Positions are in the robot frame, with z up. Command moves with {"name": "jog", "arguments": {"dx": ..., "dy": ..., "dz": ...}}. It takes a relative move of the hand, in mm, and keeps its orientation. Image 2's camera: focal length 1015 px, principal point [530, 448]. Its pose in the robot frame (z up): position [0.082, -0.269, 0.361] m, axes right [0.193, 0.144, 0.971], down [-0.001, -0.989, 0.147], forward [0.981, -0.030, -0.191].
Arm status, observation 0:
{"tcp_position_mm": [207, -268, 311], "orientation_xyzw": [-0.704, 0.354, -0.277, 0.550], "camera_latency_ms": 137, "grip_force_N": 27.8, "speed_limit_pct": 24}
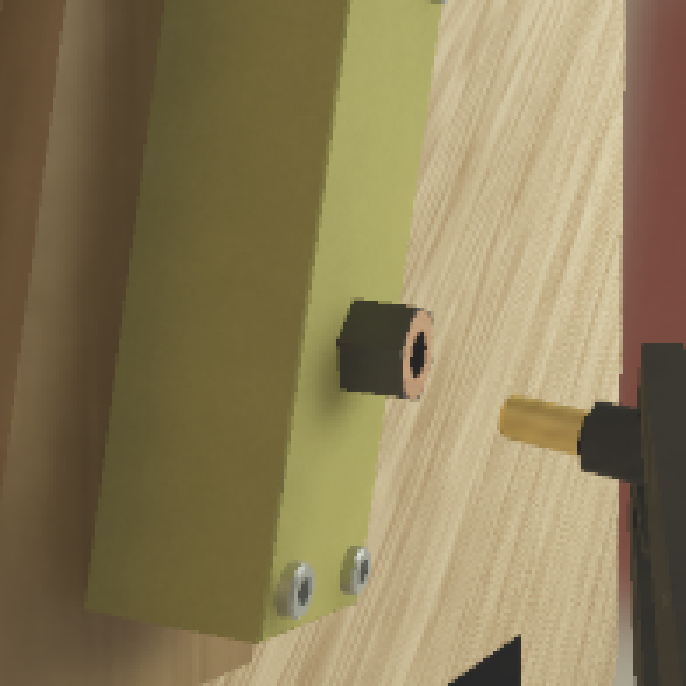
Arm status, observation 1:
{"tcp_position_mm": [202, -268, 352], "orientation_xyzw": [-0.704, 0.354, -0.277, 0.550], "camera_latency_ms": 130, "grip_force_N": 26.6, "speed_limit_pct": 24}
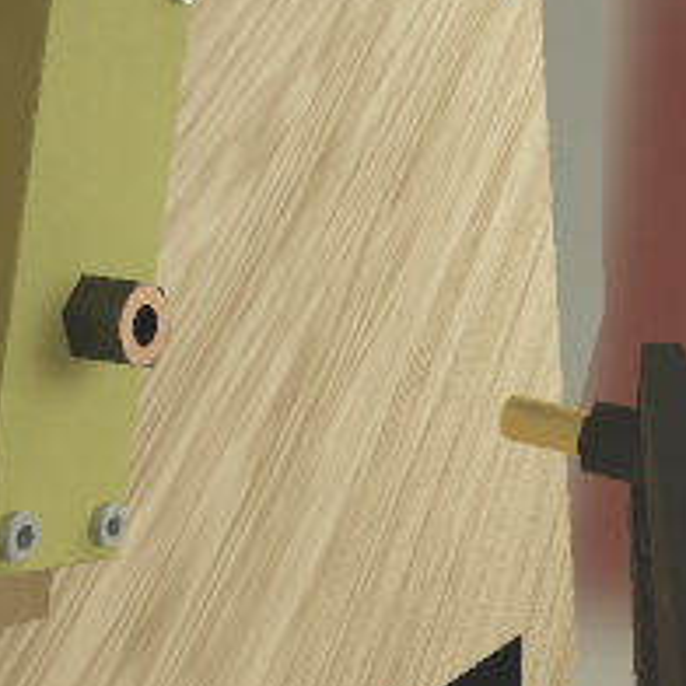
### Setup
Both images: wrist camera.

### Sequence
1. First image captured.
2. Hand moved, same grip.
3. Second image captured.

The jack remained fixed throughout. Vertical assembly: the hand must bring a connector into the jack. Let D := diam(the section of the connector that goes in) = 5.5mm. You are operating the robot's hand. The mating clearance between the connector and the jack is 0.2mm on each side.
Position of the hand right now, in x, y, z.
[202, -268, 352]
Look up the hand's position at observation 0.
[207, -268, 311]
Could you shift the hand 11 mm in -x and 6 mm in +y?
{"name": "jog", "arguments": {"dx": -11, "dy": 6, "dz": 0}}
